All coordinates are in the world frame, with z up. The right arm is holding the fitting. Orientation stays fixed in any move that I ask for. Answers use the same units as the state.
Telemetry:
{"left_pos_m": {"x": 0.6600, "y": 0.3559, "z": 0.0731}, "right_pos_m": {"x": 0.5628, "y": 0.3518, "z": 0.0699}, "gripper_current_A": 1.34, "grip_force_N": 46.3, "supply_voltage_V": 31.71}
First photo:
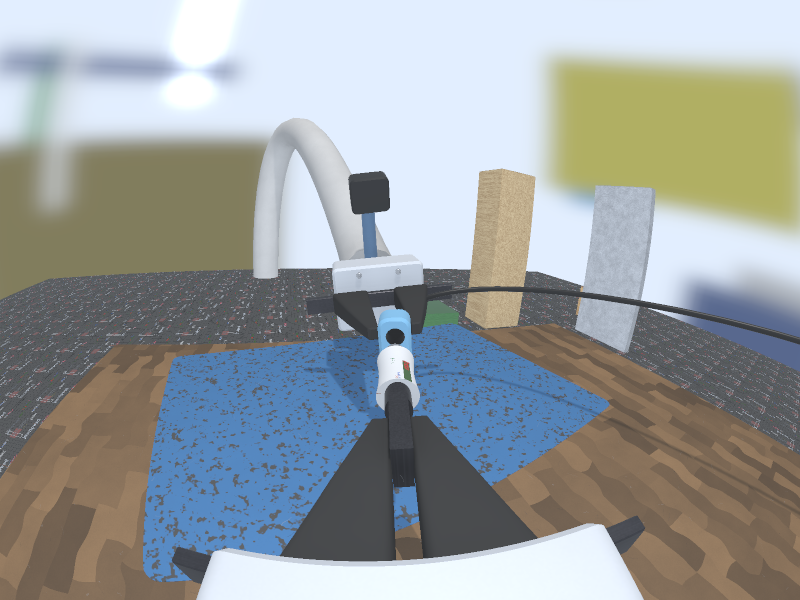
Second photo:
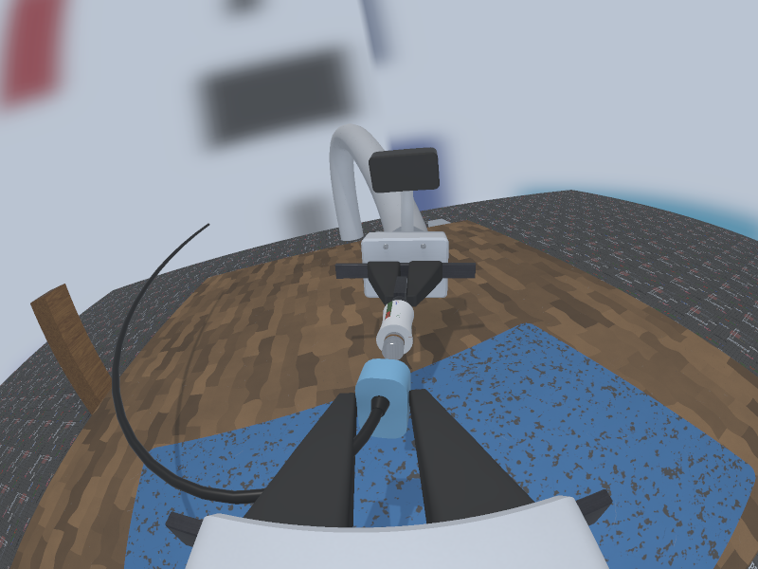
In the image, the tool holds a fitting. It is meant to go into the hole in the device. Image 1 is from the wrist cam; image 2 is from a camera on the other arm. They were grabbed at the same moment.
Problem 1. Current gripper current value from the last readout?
1.34 A
